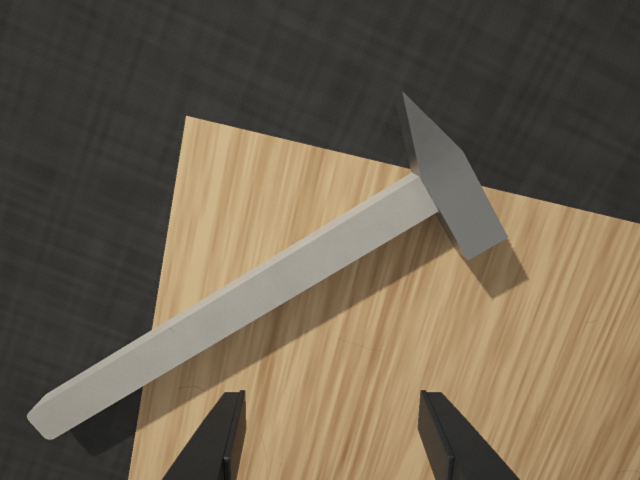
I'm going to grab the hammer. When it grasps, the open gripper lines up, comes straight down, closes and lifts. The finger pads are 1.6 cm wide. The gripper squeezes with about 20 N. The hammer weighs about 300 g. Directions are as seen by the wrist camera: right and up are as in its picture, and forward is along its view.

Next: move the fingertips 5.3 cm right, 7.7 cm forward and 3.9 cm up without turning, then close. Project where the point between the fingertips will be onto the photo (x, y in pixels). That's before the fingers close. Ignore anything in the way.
(429, 282)

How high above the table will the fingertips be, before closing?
0.5 cm

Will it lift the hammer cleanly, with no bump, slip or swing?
No.

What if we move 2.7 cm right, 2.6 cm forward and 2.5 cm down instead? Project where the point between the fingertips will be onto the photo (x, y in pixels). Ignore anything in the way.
(395, 446)

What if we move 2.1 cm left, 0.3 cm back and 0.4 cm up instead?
(273, 399)

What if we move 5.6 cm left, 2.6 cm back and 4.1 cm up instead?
(154, 308)

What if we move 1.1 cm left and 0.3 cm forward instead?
(303, 406)
